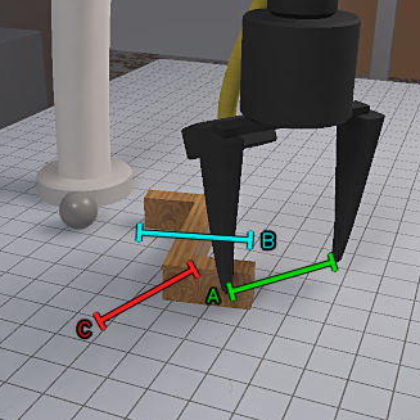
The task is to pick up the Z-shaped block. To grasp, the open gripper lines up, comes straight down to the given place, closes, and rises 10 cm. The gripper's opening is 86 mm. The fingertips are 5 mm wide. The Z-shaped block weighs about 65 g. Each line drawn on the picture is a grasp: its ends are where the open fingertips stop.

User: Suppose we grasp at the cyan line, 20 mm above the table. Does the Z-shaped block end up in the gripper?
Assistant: Yes
